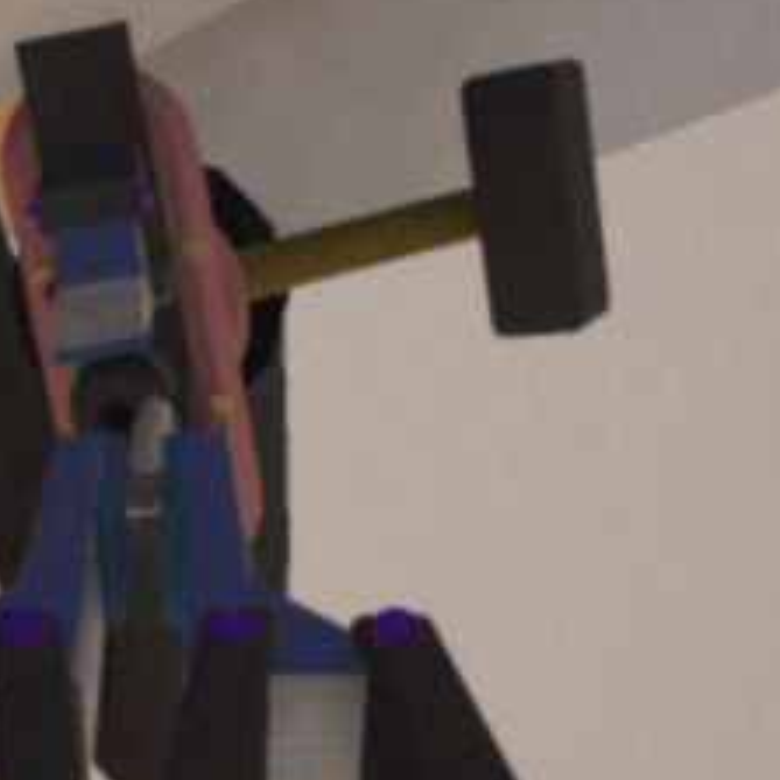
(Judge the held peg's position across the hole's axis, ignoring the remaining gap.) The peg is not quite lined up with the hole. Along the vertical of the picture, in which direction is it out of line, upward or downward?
Upward
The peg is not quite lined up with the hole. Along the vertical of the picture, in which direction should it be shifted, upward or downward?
Downward
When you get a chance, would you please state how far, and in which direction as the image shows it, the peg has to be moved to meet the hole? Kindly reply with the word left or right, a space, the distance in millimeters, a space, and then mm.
left 7 mm
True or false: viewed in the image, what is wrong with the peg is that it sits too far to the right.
True
